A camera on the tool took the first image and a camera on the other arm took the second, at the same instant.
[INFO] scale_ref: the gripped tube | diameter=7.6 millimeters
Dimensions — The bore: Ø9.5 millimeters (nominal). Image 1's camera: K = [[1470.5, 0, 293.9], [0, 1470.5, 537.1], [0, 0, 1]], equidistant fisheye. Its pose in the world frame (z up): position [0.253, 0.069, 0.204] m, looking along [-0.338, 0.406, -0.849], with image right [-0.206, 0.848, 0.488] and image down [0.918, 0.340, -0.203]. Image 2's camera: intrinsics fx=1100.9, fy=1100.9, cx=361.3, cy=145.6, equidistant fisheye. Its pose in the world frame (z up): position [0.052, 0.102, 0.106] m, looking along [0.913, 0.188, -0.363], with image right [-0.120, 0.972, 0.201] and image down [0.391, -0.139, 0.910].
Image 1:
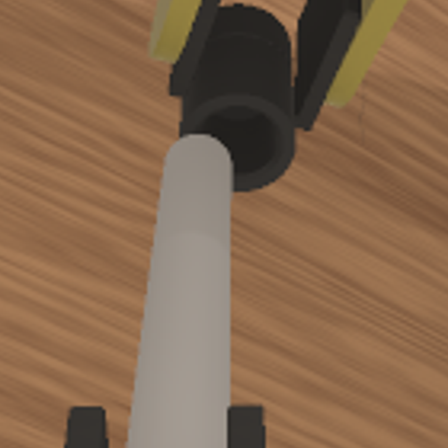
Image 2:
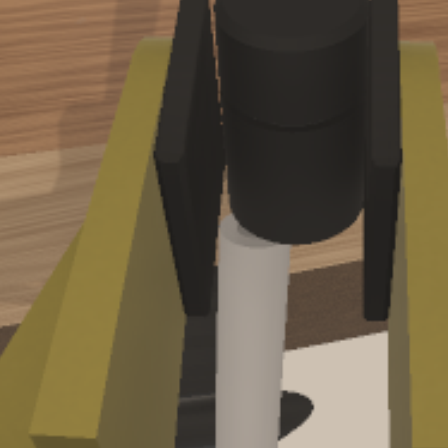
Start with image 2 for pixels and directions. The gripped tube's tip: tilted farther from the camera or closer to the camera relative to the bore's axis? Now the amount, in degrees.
farther, 13 degrees
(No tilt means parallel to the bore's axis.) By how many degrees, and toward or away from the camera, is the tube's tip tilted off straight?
13 degrees, away from the camera.
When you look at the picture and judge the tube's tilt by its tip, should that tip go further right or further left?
The tip should go further left.
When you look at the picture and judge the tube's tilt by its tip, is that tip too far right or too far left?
The tip is too far right.
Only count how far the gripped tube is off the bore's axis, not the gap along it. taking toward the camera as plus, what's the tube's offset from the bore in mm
-1 mm
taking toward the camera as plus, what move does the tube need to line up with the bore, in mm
+1 mm
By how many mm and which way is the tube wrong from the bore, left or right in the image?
4 mm left
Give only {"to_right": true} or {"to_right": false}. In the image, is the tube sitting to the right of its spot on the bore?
{"to_right": false}
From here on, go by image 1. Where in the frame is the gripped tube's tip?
x=197, y=165
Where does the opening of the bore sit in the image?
x=237, y=144
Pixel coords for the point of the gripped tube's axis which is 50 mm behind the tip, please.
x=184, y=359
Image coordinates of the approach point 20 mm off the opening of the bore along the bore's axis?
x=237, y=244
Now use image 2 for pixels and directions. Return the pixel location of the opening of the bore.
x=296, y=195
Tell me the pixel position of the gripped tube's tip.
x=255, y=228
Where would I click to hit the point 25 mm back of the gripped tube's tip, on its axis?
x=247, y=406
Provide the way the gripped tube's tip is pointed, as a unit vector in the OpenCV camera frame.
[0.09, -0.88, -0.46]
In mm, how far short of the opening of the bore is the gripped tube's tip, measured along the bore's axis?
6 mm
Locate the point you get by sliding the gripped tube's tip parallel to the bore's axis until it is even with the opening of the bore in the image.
x=253, y=189
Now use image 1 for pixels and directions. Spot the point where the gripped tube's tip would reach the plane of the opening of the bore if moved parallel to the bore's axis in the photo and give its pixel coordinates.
x=199, y=140
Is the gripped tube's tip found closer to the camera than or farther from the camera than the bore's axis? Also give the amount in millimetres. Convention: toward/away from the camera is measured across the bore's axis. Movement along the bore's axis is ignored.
closer, 1 mm
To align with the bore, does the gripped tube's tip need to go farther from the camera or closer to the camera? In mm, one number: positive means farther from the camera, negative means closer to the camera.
1
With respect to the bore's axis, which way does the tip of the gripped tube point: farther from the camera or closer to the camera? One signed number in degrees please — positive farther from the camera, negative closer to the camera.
14
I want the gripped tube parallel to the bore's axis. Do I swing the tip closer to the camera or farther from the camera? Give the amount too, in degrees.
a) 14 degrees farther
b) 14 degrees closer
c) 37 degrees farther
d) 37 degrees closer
b
